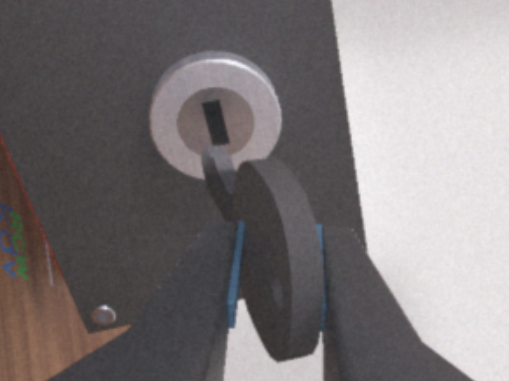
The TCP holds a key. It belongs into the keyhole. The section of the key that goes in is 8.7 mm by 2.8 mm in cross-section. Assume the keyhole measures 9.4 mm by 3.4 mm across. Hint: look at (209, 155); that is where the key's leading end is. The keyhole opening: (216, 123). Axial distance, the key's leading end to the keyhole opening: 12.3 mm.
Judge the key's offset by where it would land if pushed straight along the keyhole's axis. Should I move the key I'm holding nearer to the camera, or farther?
I should move it nearer.

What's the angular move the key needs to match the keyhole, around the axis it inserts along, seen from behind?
13 degrees counterclockwise

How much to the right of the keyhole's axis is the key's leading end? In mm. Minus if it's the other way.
-2

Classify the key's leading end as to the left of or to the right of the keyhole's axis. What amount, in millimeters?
left, 2 mm

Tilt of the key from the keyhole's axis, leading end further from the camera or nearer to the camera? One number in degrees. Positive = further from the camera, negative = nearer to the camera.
2

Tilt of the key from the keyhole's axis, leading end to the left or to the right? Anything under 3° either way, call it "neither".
left

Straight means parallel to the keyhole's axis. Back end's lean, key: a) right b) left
a
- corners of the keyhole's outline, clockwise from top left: (201, 103), (219, 99), (230, 143), (212, 147)
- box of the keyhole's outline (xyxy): [201, 99, 230, 147]
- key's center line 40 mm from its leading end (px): (287, 280)
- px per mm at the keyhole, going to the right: 5.3
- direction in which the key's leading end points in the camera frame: [-0.33, -0.41, 0.85]
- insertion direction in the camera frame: [-0.12, -0.47, 0.87]
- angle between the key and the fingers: 21°
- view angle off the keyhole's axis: 23°
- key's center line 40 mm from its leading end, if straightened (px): (216, 302)
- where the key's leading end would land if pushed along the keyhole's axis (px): (207, 127)
